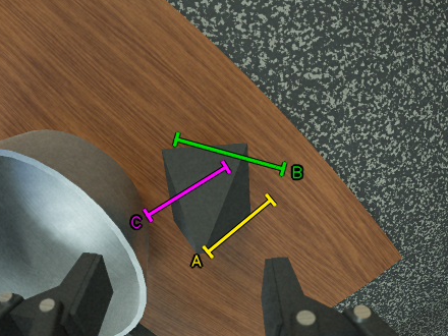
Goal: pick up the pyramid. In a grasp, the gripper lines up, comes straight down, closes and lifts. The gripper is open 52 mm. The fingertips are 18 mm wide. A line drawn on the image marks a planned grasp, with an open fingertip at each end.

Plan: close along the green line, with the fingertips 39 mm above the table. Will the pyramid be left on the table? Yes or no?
Yes
